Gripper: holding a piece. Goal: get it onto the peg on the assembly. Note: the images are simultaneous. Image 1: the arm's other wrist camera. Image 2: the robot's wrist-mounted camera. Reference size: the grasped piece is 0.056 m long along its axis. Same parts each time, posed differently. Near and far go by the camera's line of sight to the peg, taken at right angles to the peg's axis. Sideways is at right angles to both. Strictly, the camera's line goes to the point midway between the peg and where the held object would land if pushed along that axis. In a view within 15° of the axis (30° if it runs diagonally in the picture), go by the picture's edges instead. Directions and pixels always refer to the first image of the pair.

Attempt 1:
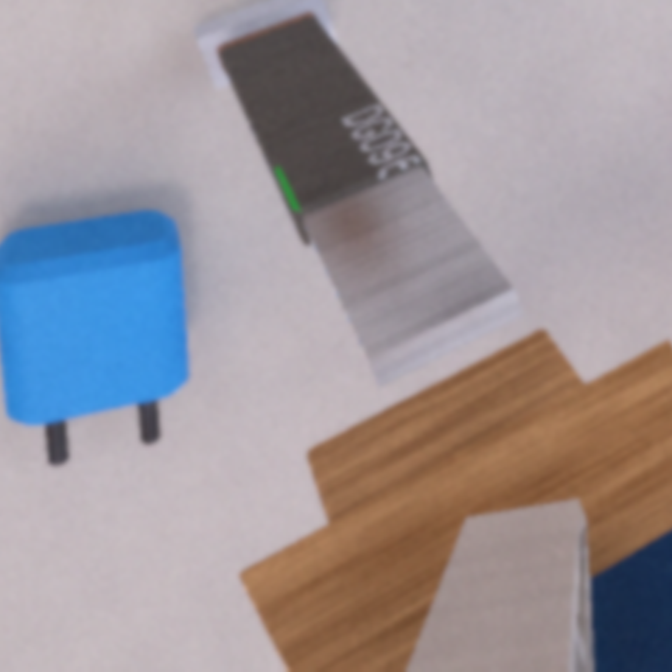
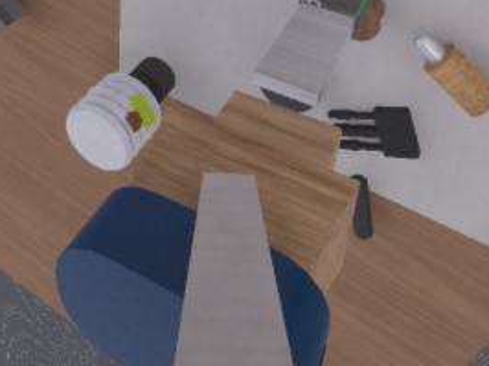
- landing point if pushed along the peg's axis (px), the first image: (410, 364)

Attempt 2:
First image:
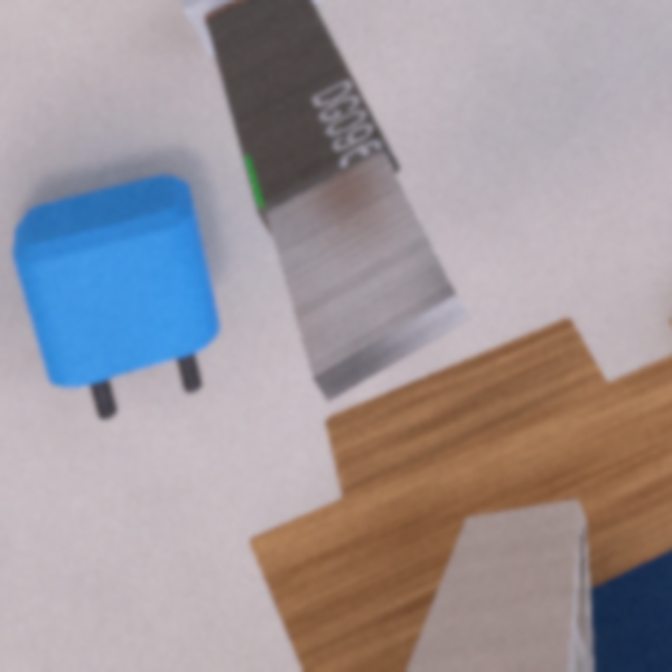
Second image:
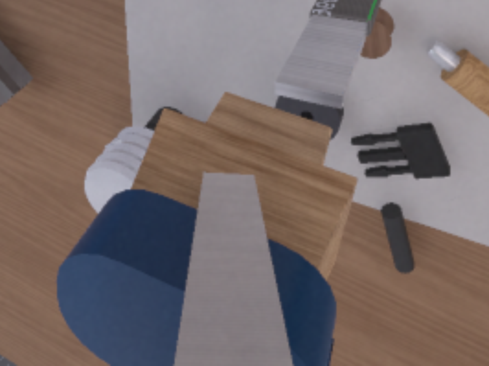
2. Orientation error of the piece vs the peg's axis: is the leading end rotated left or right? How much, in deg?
2° right
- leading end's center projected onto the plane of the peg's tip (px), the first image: (427, 328)

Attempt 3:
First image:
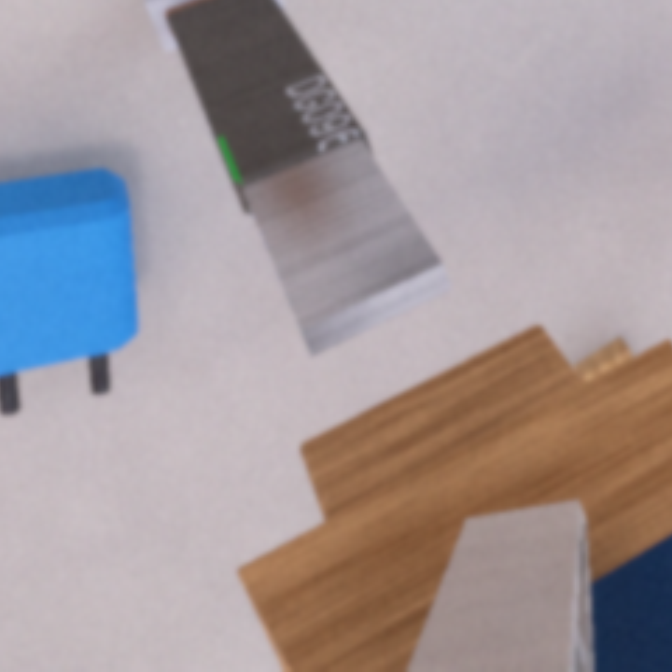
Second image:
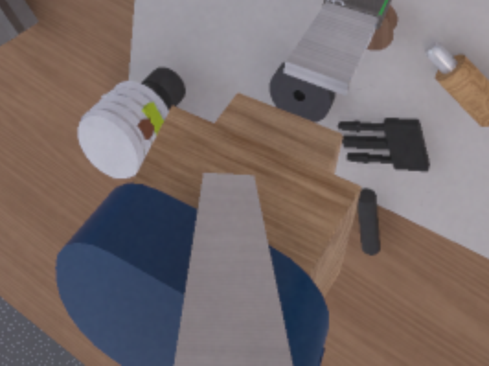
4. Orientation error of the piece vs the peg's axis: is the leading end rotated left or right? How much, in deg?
0°
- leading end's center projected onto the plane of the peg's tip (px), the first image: (378, 309)

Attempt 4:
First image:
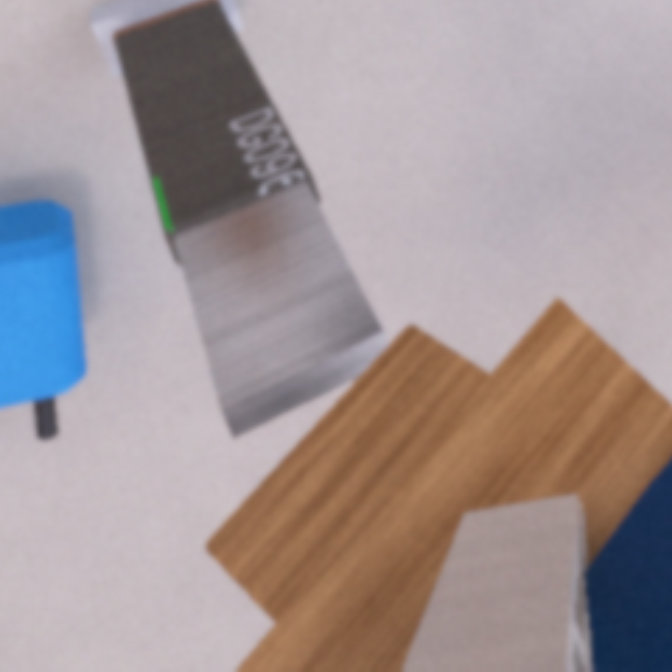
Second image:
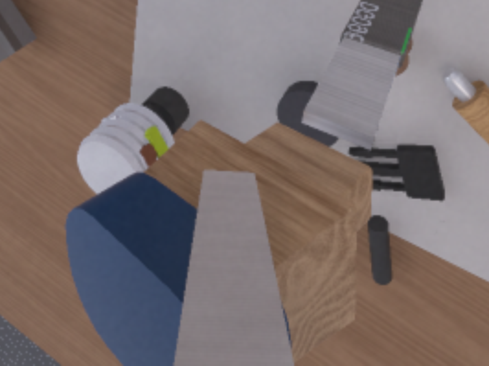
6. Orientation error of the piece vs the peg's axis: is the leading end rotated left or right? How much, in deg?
19° left
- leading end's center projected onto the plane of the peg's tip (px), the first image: (310, 383)
